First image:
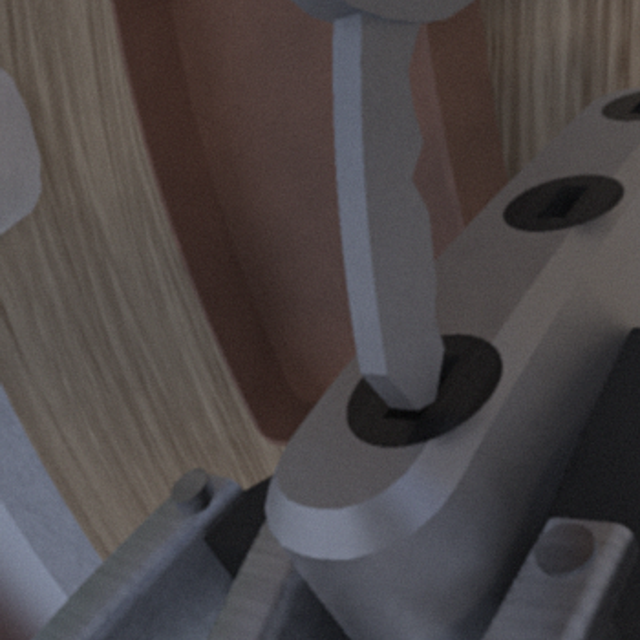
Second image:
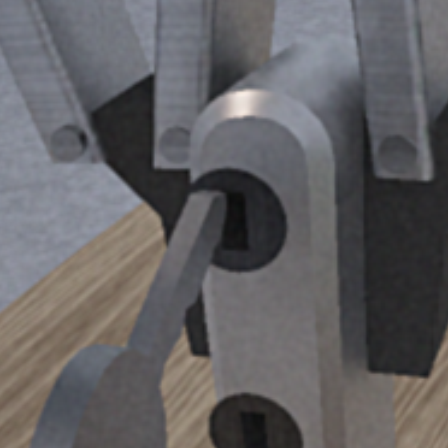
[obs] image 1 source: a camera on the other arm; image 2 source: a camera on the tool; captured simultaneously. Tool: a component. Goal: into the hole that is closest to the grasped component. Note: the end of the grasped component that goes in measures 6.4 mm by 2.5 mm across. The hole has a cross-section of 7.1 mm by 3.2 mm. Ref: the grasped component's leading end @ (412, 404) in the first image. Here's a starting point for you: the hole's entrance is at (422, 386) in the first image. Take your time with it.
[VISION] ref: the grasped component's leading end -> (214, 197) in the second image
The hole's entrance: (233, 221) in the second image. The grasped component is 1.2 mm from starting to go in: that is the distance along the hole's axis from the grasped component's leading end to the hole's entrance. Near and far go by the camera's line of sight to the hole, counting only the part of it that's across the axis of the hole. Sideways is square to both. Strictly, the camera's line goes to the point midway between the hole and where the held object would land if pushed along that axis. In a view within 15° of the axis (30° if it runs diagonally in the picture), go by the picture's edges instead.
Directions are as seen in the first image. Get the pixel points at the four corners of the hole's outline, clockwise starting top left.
(427, 355), (461, 356), (418, 421), (382, 418)

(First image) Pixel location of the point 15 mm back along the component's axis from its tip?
(384, 171)

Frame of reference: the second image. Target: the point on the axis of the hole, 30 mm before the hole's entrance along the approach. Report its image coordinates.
(109, 364)

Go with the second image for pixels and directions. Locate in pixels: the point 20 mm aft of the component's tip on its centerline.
(154, 344)

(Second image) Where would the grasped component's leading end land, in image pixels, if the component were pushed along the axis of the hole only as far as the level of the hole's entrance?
(218, 193)

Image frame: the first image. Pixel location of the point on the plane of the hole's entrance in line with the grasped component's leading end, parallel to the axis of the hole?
(418, 417)

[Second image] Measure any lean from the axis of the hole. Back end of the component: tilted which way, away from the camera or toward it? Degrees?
Away from the camera, 14°

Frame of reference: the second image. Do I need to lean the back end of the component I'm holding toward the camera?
Yes.

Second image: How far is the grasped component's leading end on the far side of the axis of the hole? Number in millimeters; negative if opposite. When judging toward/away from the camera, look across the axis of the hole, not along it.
-1.2

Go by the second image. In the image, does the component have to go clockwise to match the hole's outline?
No.

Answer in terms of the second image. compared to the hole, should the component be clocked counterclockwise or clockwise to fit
counterclockwise

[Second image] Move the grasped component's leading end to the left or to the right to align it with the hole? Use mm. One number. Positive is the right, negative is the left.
3.2

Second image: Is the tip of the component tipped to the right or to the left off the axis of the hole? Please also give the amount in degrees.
16 degrees left

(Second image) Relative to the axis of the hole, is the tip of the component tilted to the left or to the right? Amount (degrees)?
16 degrees left

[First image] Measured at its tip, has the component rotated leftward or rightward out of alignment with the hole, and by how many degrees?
Leftward, 13°
